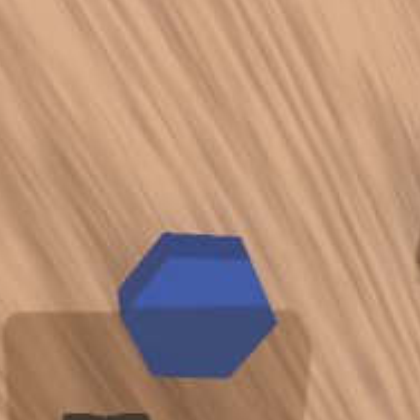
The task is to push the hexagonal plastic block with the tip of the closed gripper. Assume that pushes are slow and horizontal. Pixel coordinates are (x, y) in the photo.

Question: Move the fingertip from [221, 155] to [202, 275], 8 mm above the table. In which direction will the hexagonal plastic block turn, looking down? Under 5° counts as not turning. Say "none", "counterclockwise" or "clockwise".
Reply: none
